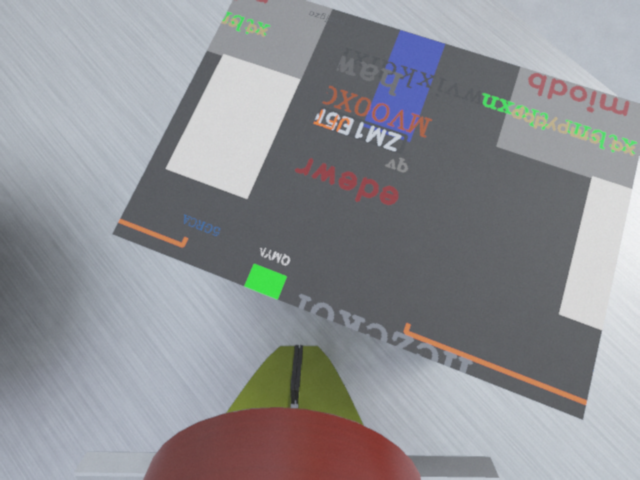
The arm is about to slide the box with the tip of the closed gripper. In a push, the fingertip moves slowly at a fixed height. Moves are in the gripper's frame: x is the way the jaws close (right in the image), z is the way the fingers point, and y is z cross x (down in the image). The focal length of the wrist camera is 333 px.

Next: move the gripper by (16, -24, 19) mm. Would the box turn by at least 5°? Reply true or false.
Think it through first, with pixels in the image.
The push goes from (299, 351) to (339, 273).
In the image, it goes mostly up.
The center of mass is at (367, 214). Projected to the push's height, it's at (363, 223).
The push's line passes through the center of mass.
Pushing up, through the center of mass, slides it with almost no turn.
Answer: false

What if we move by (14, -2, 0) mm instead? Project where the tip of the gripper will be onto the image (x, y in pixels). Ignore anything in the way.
(334, 348)

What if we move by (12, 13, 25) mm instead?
(329, 333)

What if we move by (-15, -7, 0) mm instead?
(258, 338)

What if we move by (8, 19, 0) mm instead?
(319, 386)

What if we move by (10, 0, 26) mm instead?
(325, 309)

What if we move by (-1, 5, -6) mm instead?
(297, 372)
